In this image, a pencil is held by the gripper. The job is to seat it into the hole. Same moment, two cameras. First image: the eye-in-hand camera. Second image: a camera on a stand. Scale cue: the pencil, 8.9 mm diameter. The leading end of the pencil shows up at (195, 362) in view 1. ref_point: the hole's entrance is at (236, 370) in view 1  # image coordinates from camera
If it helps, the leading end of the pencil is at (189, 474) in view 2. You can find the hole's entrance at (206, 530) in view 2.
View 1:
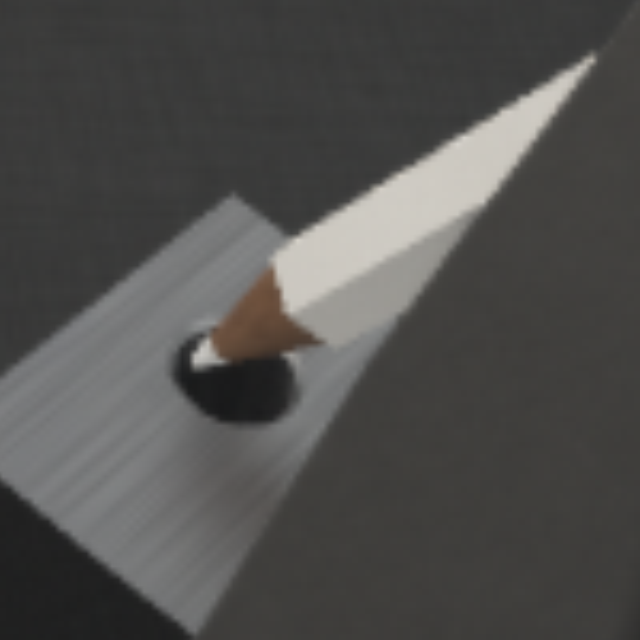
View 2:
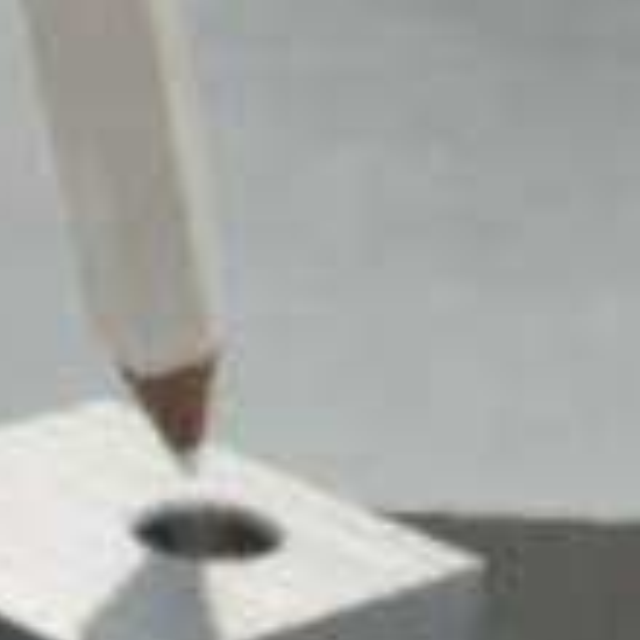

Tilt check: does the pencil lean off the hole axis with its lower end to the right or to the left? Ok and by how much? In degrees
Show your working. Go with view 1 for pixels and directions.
Lower end at (195, 362)
20 mm back along its center line: (367, 262)
If it were straight, that would be at (232, 184)
The difference has a component of 149.8 px to the right
At about 14.58 px/mm, that's 149.8 / 14.58 = 10.3 mm
Its upper end leans asin(10.3 / 20) = 31° that way, so its lower end points to the left
=> Left, 31°
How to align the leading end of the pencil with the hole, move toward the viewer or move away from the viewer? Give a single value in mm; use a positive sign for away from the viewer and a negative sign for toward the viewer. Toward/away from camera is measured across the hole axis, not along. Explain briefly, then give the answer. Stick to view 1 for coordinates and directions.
View 1: lower end at (195, 362), hole at (236, 370)
View 2: lower end at (189, 474), hole at (206, 530)
Let g be the gap along the axis, d the offset away from view 1's camera, and s the offset to the right in view 1
s ≈ -3.2 mm
In view 1 it looks -0.3 mm out along the axis: 0.63 g + 0.78 d + 0.01 s = -0.3
In view 2 it looks 3.5 mm out along the axis: 0.93 g - 0.09 d - 0.36 s = 3.5
Solving: g = 2.3 mm, d = -2.2 mm
=> 2.2
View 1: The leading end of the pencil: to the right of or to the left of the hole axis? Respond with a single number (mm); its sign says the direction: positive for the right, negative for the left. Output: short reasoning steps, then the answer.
Lower end at (195, 362), hole at (236, 370)
Gap along the axis ≈ 2.4 mm
Pushed straight in, it lands at (191, 381)
Its miss has a component of 42.4 px to the left
Scale that way ≈ 13.4 px/mm
Offset = 42.4 / 13.4 = 3.2 mm
=> -3.2
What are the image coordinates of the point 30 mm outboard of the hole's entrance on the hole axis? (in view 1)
(300, 98)
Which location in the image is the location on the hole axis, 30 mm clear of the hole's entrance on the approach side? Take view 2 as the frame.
(247, 77)
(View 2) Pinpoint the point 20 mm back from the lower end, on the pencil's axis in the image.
(150, 265)
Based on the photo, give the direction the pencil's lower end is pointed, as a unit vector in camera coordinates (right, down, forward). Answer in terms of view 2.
[0.14, 0.56, 0.81]
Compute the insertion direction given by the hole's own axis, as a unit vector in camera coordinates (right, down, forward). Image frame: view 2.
[-0.07, 0.89, 0.45]
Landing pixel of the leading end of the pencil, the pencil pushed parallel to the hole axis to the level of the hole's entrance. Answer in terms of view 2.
(186, 508)
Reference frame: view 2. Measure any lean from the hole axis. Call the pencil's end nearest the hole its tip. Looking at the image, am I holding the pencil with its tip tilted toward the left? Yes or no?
No
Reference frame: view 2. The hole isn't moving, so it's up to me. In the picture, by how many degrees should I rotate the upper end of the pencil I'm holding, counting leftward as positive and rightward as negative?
-10°
